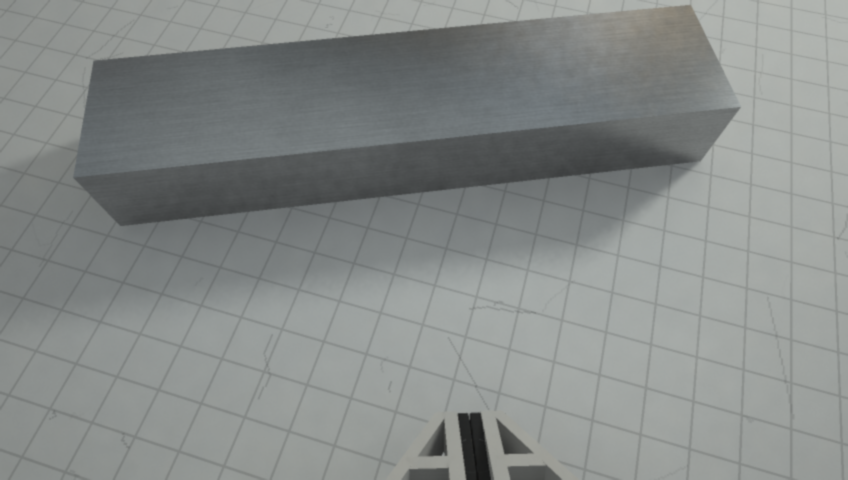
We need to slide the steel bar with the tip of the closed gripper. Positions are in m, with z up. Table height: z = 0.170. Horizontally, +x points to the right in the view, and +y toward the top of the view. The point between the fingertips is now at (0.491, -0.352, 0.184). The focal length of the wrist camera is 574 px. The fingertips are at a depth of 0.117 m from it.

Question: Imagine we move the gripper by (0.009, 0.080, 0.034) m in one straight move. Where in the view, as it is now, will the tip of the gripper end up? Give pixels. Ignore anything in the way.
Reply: (507, 15)

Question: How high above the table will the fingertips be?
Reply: 0.048 m

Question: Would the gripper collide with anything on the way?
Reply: No

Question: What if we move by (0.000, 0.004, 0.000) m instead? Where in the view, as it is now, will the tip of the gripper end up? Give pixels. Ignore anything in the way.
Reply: (467, 408)

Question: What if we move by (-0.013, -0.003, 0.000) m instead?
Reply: (405, 442)

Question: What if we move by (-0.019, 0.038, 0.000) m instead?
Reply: (383, 258)
